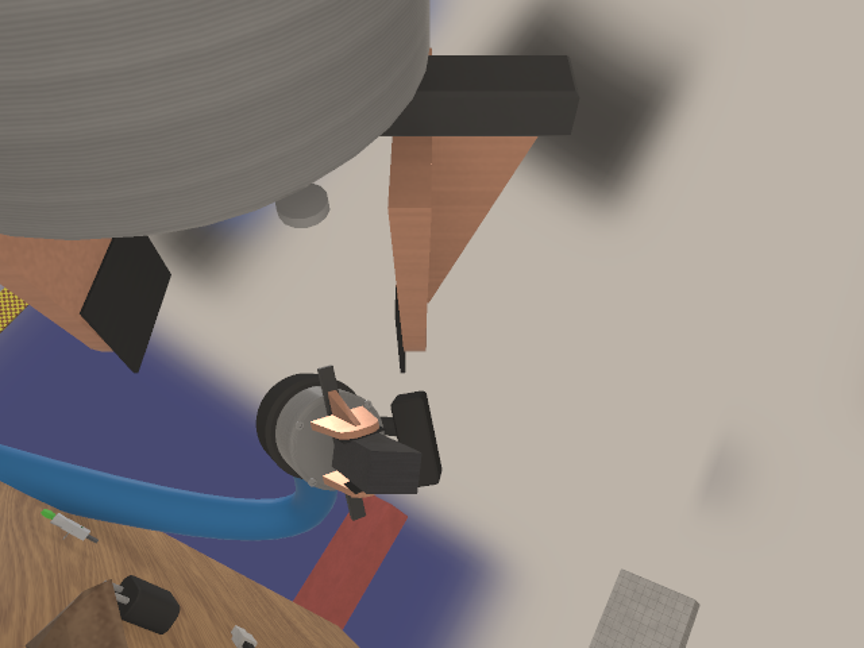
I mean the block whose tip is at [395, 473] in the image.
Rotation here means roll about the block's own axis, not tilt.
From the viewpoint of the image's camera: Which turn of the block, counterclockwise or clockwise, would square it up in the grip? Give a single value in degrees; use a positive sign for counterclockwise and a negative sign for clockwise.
20
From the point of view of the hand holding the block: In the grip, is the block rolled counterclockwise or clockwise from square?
Counterclockwise
